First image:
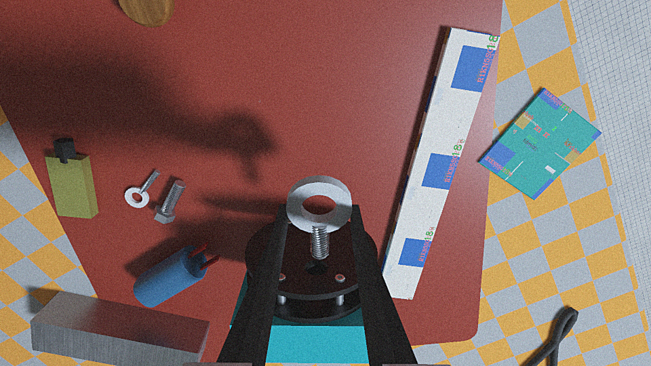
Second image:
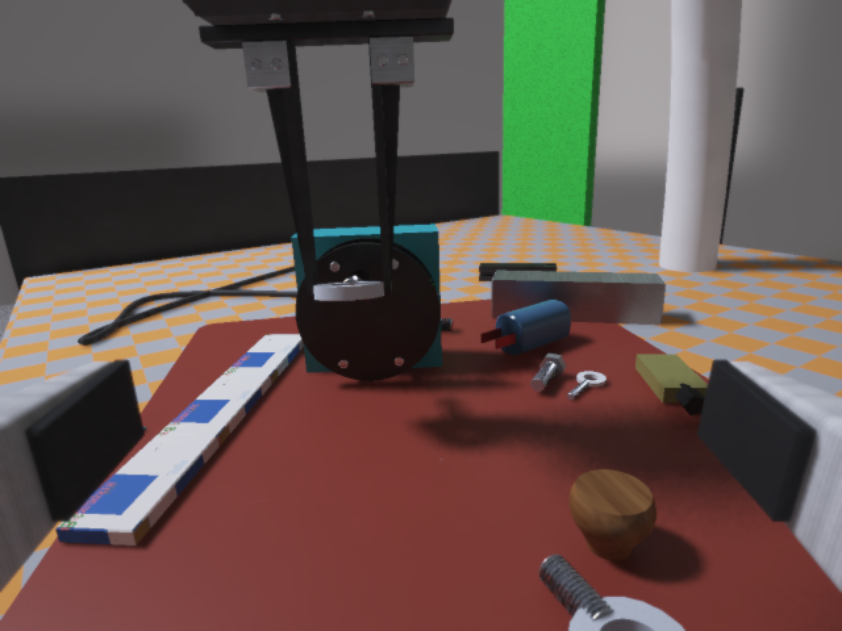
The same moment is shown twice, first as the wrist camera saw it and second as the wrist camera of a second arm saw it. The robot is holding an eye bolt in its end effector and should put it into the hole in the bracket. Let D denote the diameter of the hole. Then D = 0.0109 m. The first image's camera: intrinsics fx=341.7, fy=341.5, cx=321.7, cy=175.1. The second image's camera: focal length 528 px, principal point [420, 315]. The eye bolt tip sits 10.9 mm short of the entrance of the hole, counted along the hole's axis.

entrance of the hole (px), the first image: [316, 267]
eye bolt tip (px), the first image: [319, 252]
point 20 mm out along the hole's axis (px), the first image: [316, 236]
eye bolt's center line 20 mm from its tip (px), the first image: [319, 225]
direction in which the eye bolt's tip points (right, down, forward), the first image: [0.01, 0.82, 0.57]
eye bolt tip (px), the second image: [354, 285]
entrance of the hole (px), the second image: [359, 282]
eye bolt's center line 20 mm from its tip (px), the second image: [351, 288]
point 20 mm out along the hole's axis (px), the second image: [356, 293]
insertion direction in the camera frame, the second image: [-0.04, -0.31, 0.95]
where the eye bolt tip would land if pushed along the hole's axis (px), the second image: [356, 280]
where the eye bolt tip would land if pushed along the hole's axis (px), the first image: [319, 269]
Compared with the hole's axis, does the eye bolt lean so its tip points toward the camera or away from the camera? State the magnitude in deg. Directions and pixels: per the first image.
11° away
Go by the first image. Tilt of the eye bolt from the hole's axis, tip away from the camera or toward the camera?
away
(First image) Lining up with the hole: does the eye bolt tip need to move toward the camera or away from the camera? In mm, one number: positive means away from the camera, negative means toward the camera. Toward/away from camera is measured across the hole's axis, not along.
1
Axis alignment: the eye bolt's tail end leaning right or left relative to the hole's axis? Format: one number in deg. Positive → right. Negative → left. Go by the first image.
-1
